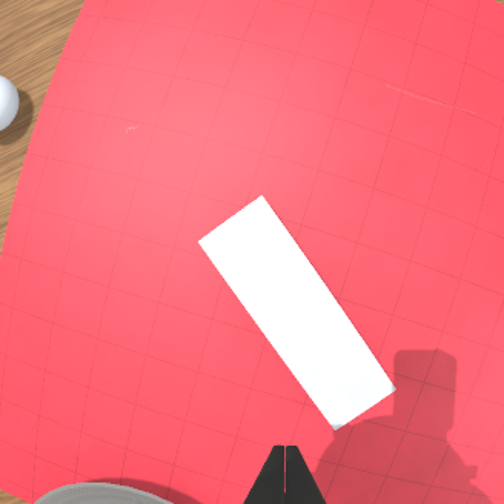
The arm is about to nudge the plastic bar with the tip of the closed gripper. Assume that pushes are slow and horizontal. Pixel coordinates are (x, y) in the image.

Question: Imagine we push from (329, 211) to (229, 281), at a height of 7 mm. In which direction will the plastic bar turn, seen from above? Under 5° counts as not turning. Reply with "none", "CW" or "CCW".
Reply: CCW
